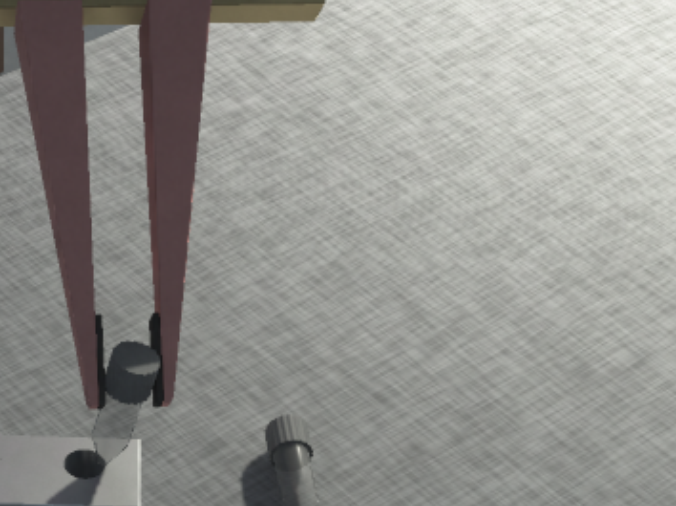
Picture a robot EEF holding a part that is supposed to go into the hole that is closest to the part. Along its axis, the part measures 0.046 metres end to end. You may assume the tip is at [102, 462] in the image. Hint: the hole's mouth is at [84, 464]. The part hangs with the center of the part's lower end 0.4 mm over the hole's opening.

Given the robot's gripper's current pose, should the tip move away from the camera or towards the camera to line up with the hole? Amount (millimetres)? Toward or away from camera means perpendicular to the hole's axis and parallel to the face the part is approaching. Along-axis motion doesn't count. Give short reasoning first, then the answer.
Tip at [102, 462], hole at [84, 464]
Gap along the axis ≈ 0.4 mm
Pushed straight in, it lands at [102, 463]
Its miss has a component of 1.5 px away from the camera
Scale that way ≈ 2.19 px/mm
Offset = 1.5 / 2.19 = 0.7 mm
Answer: 0.7 mm towards

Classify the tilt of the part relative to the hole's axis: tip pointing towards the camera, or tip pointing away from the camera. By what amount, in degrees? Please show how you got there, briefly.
Tip at [102, 462]
30 mm back along its center line: [124, 394]
If it were straight, that would be at [105, 393]
The difference has a component of 0.7 px away from the camera
At about 2.19 px/mm, that's 0.7 / 2.19 = 0.3 mm
Its top leans asin(0.3 / 30) = 1° that way, so its tip points towards the camera
Answer: 1 deg towards

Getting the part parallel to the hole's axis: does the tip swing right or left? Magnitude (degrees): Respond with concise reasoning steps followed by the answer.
Tip at [102, 462]
30 mm back along its center line: [124, 394]
If it were straight, that would be at [105, 393]
The difference has a component of 18.6 px right
At about 3.22 px/mm, that's 18.6 / 3.22 = 5.8 mm
Its top leans asin(5.8 / 30) = 11° that way, so its tip points left
Answer: 11 deg right
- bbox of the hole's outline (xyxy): [63, 449, 105, 478]
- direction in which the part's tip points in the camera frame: [-0.24, 0.68, 0.69]
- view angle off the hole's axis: 45 deg
